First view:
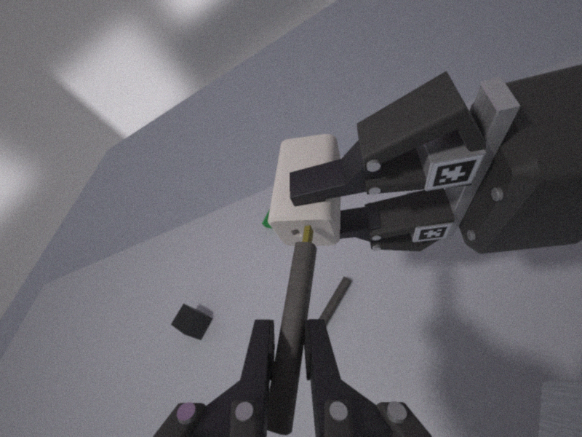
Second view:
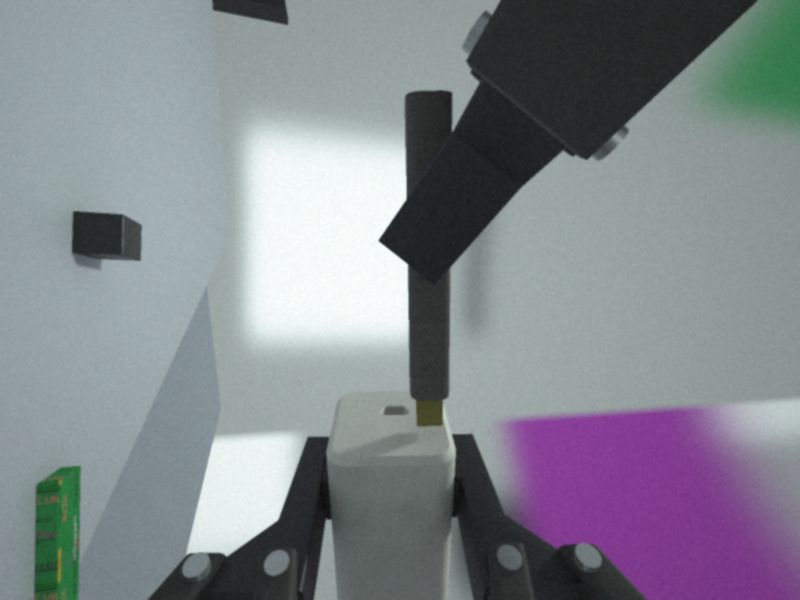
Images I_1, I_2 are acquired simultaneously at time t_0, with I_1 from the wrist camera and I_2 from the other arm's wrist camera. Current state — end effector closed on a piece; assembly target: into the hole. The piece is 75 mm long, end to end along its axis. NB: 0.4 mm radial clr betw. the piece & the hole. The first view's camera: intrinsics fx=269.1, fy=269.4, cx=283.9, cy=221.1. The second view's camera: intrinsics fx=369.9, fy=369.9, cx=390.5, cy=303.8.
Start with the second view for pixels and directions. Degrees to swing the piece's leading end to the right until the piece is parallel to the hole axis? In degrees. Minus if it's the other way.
-1
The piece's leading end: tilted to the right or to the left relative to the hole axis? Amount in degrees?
1° right
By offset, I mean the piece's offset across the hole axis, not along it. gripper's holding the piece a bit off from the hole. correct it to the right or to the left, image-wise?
to the left
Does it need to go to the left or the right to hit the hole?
left
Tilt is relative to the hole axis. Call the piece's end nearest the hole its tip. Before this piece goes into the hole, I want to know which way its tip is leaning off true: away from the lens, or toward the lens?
Toward the lens
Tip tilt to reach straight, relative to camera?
4° away from the camera.
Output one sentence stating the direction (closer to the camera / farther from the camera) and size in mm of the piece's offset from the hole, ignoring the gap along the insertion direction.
The piece is 8.0 mm closer to the camera.
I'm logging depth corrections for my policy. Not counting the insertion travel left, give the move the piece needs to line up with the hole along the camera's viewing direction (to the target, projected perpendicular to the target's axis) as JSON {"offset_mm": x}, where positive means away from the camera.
{"offset_mm": 8.0}
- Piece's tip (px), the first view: (308, 228)
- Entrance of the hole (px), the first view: (296, 233)
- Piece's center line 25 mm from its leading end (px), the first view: (300, 282)
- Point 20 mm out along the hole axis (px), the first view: (291, 272)
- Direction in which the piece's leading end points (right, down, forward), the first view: [0.18, -0.89, 0.42]
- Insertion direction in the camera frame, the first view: [0.12, -0.88, 0.46]
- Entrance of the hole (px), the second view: (394, 410)
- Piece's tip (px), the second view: (429, 422)
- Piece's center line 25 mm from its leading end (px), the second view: (428, 329)
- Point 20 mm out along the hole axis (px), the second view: (394, 344)
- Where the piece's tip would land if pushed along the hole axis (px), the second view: (428, 429)
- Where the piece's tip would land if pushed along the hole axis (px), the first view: (309, 224)
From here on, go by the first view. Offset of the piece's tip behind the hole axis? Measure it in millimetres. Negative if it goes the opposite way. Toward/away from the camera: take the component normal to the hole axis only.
-10.6
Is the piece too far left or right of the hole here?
right
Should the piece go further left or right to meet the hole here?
left
